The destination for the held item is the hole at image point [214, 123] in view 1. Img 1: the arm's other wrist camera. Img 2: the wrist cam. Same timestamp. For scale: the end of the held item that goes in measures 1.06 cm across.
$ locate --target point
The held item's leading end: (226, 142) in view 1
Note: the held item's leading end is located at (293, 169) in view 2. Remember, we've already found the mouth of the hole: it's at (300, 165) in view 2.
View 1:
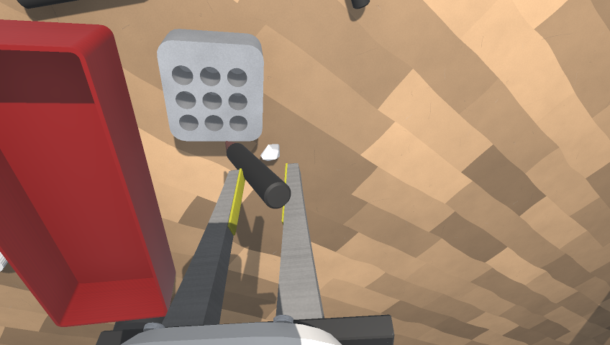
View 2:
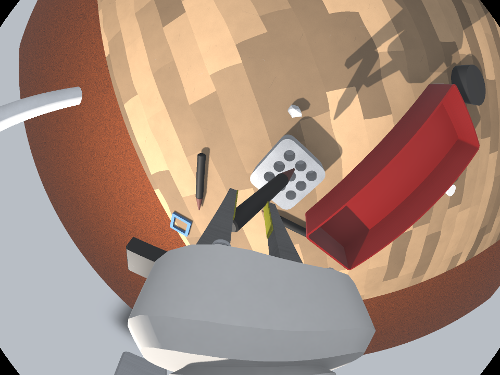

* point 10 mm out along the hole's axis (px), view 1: (213, 130)
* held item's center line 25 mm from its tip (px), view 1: (237, 153)
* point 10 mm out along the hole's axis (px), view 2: (301, 169)
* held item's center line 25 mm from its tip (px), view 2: (281, 180)
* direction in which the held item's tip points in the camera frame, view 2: [0.58, -0.43, 0.69]
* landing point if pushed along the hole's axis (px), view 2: (293, 160)
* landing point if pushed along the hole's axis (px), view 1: (228, 122)
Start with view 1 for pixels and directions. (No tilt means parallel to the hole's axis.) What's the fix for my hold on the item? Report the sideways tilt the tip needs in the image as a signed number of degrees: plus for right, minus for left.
13°
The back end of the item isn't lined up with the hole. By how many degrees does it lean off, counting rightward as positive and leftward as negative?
+13°
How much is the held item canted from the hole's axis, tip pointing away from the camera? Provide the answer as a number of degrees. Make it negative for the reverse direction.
20
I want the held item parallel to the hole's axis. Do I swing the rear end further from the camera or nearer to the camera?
further
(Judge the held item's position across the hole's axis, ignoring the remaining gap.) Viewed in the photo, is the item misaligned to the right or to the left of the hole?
Right
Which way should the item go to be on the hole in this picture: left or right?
left
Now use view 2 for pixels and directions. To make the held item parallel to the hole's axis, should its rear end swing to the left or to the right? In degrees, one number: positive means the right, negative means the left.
23
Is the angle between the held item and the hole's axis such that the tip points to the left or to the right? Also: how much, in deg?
23° right
